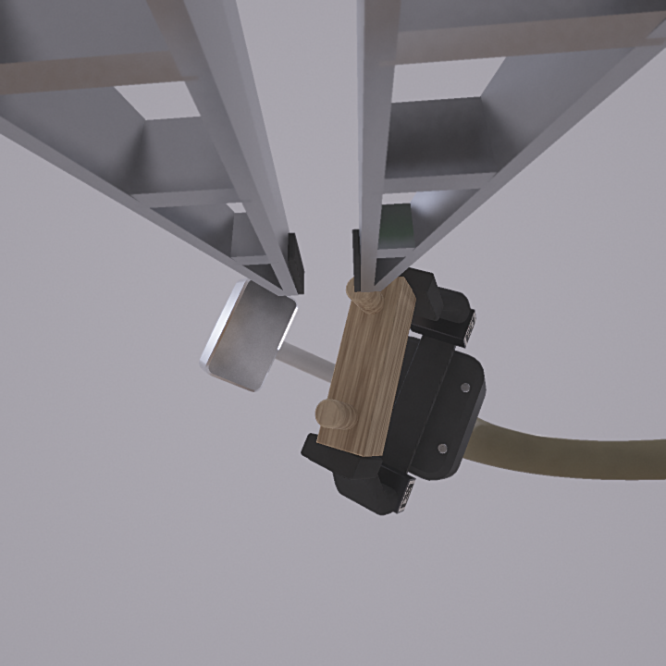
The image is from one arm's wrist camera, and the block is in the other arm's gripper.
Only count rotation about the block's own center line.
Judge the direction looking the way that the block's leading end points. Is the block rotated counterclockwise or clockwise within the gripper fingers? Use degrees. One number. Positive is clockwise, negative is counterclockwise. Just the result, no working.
9
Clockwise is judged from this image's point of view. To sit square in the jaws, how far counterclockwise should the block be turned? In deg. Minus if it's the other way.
-9
